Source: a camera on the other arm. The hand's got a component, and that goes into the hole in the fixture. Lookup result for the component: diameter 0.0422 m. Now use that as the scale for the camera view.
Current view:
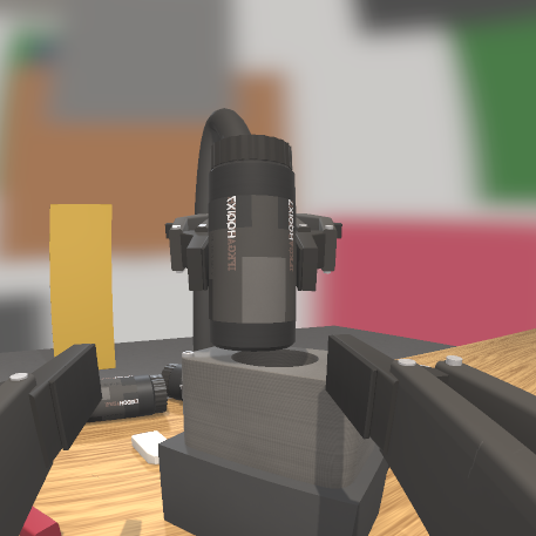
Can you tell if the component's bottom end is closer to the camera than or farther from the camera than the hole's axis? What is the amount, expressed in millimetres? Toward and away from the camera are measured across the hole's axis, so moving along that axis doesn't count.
Hard to tell from this view: probably between 7 mm closer and 6 mm farther. A closer look or another angle would help.
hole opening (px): (274, 357)
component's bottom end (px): (252, 344)
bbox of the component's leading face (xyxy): [213, 338, 291, 351]
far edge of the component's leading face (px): (253, 338)
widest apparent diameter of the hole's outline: 88 px
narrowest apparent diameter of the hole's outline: 18 px
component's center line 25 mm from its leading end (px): (252, 293)
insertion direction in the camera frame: [0.01, 0.99, 0.16]
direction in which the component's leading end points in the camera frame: [0.01, 0.99, 0.16]
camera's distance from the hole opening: 18.3 cm
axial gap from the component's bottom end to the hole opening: 6 mm
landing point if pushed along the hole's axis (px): (252, 356)
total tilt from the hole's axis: 0.0°
